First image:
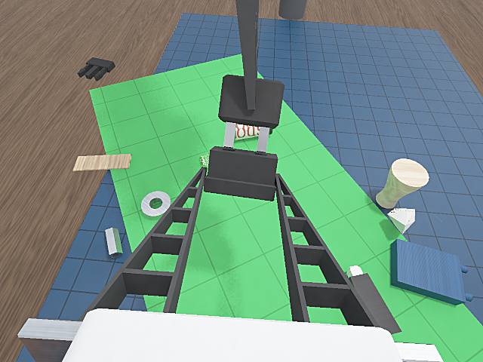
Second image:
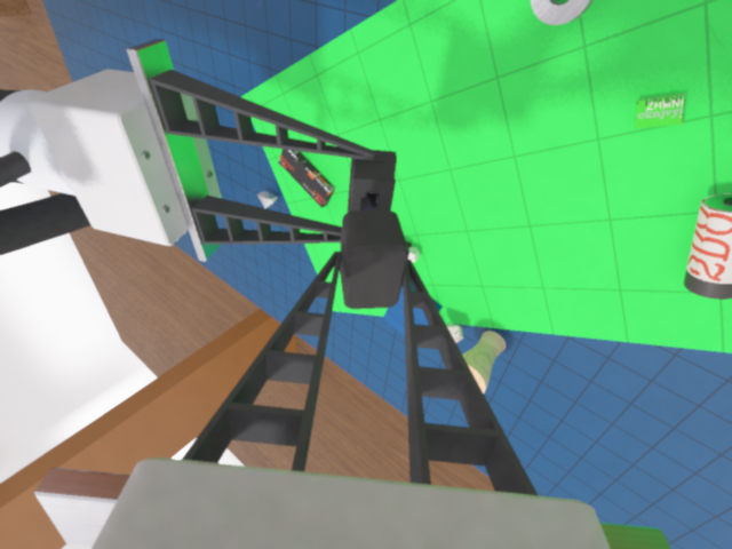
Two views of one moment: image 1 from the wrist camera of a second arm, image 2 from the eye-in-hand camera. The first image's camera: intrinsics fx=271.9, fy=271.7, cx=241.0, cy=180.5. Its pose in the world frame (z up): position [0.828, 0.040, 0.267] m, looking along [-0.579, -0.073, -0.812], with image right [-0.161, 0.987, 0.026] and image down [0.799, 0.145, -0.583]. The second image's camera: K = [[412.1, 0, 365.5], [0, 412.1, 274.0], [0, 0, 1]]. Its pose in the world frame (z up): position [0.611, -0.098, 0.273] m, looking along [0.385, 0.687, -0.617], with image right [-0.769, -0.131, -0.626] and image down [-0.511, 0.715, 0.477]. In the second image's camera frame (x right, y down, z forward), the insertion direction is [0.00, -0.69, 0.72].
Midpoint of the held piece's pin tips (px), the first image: (244, 149)
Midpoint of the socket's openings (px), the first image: (244, 152)
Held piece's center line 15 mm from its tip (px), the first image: (247, 127)
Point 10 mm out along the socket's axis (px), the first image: (246, 137)
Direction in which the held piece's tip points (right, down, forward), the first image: [-0.14, 0.98, 0.13]
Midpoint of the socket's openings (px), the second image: (369, 218)
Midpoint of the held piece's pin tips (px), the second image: (362, 220)
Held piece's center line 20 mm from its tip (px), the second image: (367, 246)
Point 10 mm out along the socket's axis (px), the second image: (370, 230)
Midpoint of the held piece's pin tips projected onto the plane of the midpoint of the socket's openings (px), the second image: (362, 217)
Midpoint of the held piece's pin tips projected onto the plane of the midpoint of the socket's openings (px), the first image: (244, 152)
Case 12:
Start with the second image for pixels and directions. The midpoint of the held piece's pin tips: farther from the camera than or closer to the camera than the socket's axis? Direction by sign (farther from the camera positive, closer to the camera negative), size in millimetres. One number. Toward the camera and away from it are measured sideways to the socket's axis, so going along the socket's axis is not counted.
0
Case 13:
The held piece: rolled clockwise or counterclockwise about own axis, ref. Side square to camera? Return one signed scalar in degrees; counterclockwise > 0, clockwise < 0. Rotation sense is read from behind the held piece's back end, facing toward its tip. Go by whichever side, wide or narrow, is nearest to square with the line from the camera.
-15
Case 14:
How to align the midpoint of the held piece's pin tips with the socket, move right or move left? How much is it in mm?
4 mm right
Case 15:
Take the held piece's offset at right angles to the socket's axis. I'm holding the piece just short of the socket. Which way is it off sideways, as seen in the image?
Left.
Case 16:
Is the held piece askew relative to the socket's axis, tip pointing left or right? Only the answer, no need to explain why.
Left
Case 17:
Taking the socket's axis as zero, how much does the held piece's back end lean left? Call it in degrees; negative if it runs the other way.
-8
